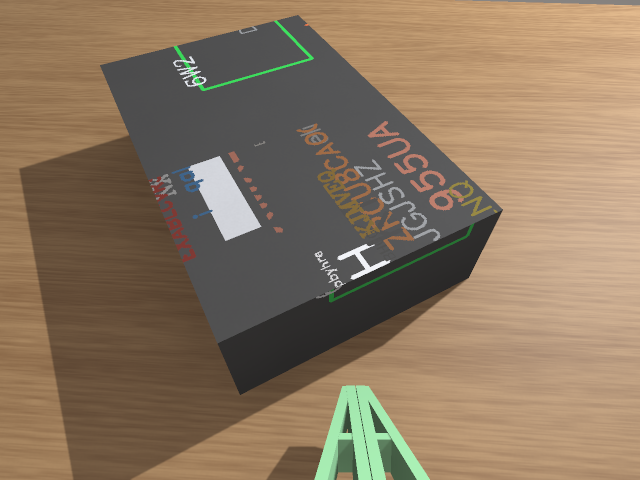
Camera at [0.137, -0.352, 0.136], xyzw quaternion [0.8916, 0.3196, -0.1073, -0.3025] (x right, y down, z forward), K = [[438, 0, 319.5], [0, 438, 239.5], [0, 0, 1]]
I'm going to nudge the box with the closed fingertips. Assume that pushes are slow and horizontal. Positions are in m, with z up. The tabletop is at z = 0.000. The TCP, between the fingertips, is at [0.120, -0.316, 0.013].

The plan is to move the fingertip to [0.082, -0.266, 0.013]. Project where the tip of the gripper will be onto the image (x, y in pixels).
[353, 223]

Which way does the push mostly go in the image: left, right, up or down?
up

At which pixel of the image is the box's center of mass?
[275, 166]

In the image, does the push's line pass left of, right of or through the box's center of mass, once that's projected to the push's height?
Right of it

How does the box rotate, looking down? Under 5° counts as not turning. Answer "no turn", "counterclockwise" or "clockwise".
counterclockwise
